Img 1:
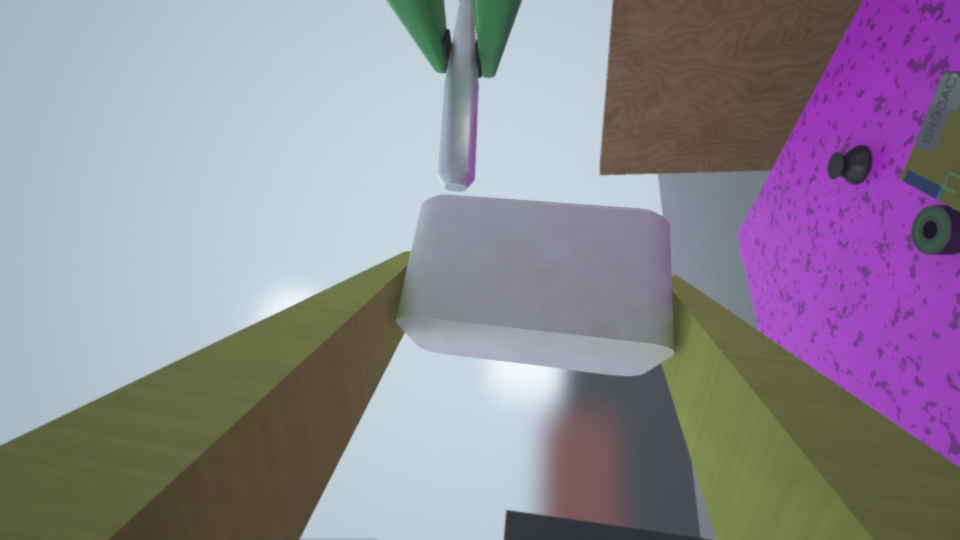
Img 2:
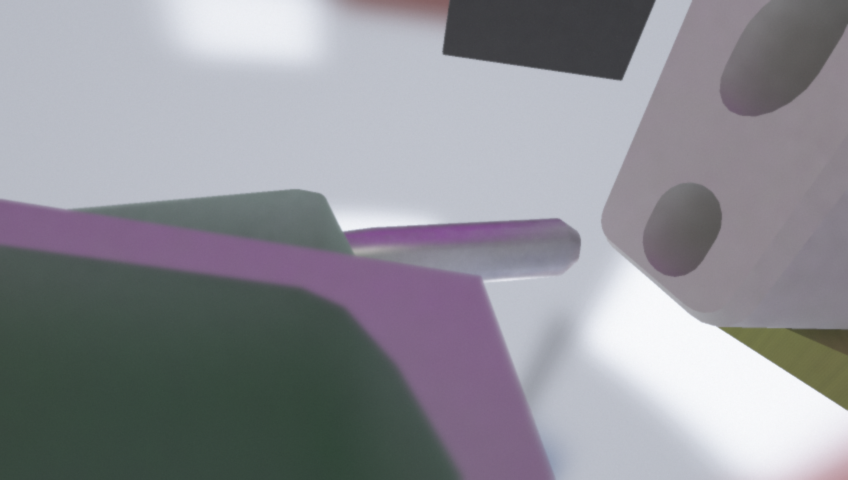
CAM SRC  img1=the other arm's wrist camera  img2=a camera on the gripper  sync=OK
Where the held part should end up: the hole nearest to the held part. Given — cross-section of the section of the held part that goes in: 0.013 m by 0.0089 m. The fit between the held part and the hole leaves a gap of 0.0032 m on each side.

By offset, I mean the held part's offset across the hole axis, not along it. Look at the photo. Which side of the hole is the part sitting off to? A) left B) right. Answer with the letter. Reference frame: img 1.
A

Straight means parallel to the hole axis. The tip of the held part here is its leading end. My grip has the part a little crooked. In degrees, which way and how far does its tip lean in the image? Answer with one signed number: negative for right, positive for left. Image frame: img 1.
-6°

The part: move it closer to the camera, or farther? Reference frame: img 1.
Closer

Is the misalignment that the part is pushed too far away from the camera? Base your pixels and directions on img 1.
Yes

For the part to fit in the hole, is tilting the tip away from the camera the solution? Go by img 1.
No

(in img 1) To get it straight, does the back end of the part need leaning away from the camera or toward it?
Away from the camera

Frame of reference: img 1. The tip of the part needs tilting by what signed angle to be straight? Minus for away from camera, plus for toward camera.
+2°
